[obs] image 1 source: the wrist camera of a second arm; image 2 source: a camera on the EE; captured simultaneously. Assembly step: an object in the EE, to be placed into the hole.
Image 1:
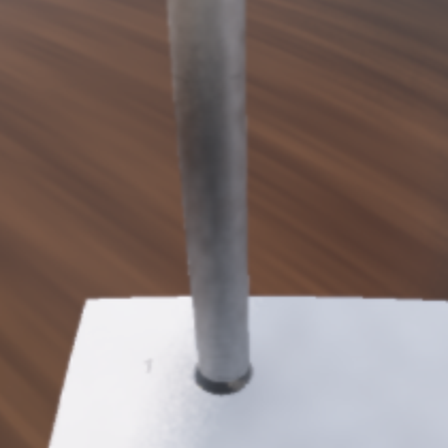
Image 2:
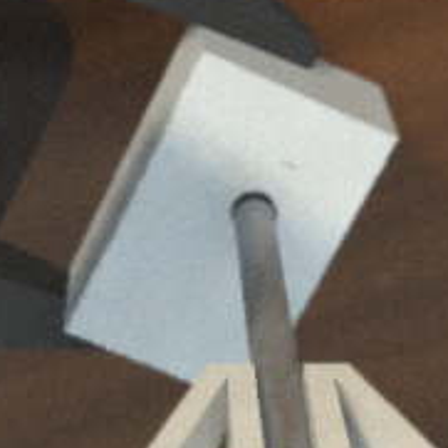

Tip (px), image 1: (224, 365)
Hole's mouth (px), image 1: (222, 372)
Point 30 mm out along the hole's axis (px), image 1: (202, 4)
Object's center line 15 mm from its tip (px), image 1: (215, 211)
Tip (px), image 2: (253, 216)
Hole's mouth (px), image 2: (254, 212)
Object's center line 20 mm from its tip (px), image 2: (265, 303)
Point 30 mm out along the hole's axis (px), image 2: (272, 347)
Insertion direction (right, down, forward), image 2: [-0.01, -0.44, 0.90]
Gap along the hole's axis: 0.8 mm
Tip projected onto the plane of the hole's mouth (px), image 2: (253, 213)
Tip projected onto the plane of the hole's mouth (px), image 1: (224, 372)
